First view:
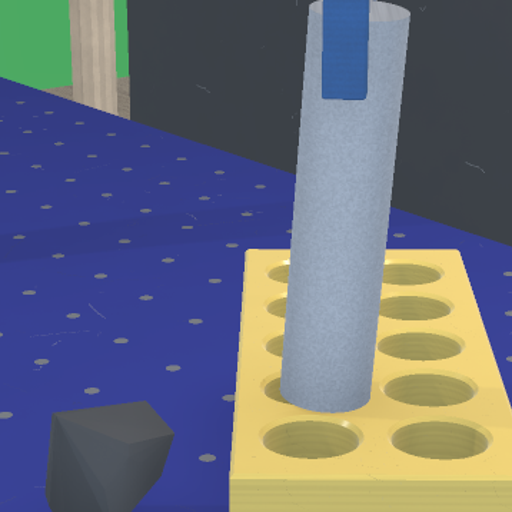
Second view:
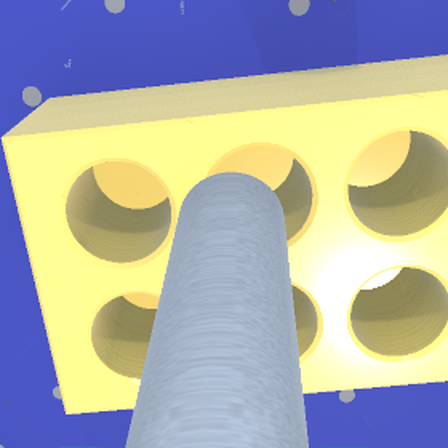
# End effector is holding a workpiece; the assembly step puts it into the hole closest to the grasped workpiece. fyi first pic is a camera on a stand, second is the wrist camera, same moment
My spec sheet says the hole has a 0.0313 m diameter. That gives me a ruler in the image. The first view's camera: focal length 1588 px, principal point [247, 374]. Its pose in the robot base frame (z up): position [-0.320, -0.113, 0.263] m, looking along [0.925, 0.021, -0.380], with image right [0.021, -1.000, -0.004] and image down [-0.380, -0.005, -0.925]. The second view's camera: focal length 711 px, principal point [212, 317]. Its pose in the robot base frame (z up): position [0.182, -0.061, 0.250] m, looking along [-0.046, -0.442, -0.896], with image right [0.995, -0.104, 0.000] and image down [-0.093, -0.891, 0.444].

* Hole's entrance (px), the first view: [309, 386]
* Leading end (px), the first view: [325, 392]
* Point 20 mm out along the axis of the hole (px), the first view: [309, 332]
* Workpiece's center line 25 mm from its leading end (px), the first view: [331, 325]
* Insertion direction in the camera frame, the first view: [0.00, 0.92, 0.38]
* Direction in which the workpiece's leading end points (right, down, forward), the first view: [-0.06, 0.90, 0.43]
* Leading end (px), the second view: [231, 223]
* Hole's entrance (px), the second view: [259, 201]
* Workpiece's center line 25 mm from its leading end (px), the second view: [229, 260]
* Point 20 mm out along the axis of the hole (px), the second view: [263, 223]
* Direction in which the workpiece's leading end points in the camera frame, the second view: [0.05, -0.51, 0.86]
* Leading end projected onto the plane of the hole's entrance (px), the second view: [231, 221]
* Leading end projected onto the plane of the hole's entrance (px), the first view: [325, 396]

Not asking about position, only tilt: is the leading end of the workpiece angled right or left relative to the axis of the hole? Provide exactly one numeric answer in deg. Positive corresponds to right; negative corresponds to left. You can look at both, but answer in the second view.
+3

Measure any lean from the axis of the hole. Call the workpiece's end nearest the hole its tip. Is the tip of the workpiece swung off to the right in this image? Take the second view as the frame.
Yes.

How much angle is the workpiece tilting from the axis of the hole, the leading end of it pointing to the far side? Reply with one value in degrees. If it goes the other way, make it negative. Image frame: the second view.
-4

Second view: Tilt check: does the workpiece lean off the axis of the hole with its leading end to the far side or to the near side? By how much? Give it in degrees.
4° to the near side

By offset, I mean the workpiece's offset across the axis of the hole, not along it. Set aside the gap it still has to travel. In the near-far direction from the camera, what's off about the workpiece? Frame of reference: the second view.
It's too far from the camera.

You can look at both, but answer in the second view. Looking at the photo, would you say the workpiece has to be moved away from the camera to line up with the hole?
No
